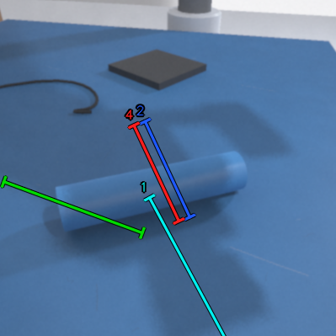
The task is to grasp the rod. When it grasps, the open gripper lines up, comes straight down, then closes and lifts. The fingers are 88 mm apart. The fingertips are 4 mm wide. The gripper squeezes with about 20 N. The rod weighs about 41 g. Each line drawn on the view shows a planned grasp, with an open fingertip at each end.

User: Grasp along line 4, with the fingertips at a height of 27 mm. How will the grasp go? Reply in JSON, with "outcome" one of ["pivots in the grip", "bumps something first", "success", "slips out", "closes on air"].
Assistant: {"outcome": "closes on air"}
